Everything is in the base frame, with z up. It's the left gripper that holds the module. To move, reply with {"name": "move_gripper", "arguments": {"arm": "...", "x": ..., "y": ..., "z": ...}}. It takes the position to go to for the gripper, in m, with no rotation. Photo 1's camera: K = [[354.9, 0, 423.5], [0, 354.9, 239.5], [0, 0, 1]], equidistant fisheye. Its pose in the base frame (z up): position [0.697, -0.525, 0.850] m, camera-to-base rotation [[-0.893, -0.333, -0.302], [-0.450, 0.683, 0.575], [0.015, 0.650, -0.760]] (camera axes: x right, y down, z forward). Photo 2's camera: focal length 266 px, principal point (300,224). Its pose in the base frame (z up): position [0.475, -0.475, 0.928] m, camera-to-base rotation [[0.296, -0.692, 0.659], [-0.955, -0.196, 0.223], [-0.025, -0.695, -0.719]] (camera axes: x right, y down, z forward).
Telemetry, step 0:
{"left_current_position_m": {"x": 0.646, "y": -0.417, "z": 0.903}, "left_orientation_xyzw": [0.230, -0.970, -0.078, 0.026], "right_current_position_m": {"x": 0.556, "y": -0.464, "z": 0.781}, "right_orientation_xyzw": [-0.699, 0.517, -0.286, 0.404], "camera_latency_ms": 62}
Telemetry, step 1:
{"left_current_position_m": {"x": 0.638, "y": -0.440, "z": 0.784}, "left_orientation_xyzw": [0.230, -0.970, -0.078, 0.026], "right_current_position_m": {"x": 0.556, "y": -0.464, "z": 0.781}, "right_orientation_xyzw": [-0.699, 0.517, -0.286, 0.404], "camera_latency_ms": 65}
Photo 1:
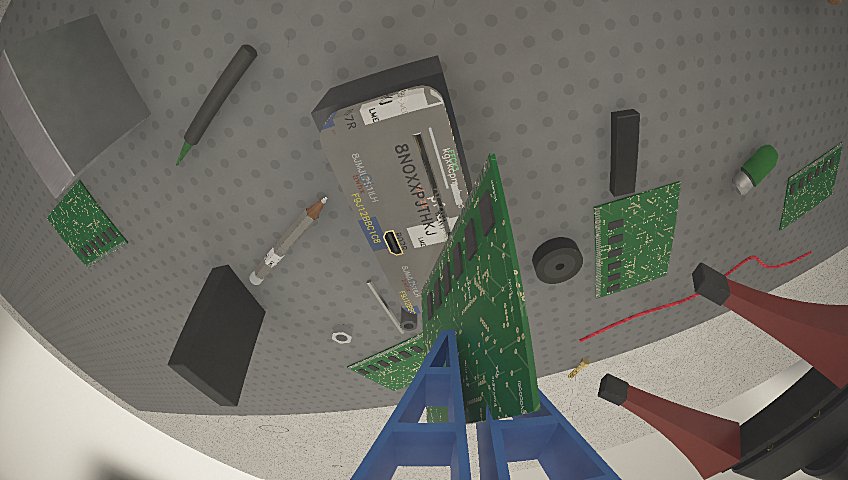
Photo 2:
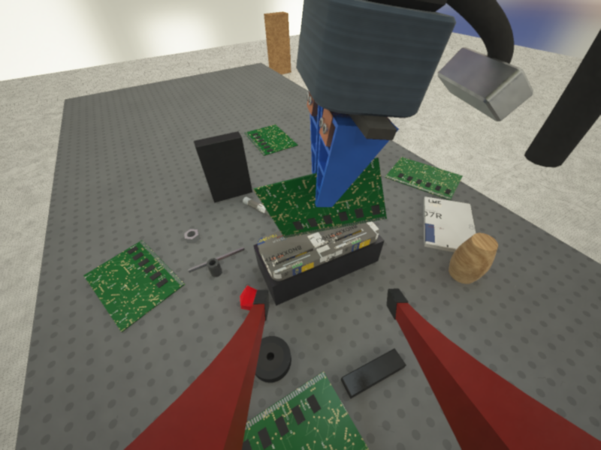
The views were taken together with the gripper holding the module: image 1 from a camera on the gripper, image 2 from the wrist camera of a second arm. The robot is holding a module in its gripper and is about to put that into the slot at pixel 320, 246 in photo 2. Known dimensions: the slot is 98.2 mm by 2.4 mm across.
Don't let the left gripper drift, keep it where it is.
{"name": "move_gripper", "arguments": {"arm": "left", "x": 0.638, "y": -0.440, "z": 0.784}}

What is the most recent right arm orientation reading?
[-0.699, 0.517, -0.286, 0.404]
